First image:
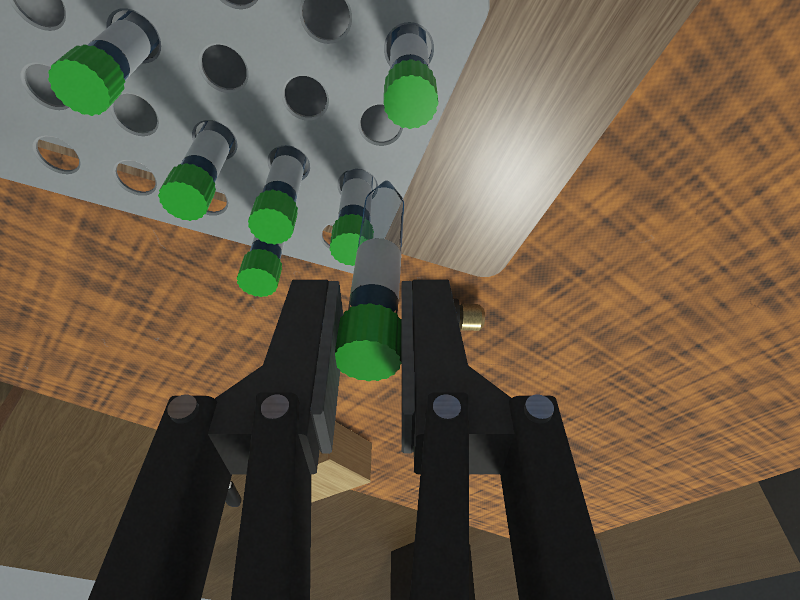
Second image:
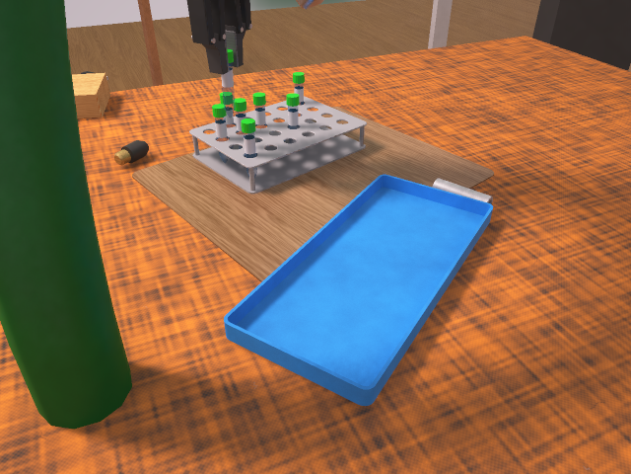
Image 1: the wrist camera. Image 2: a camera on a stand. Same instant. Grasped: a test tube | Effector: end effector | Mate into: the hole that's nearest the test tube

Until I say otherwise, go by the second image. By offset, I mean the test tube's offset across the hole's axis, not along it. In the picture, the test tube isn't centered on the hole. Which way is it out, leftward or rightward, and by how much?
Leftward, 3.2 mm
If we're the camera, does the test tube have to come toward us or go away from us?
away from us
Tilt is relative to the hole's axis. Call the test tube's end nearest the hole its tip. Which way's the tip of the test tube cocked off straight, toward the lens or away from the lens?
Toward
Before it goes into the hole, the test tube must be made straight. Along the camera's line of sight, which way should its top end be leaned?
Toward the camera
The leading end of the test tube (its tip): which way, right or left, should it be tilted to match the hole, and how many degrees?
Right, 2°
